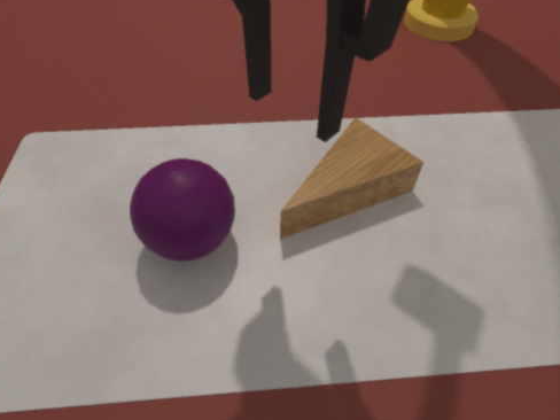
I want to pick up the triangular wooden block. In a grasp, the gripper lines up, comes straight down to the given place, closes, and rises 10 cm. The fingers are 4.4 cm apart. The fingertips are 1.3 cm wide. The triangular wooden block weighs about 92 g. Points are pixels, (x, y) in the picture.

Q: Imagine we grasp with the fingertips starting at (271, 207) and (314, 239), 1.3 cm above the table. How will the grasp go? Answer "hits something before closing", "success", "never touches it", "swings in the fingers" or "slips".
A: success
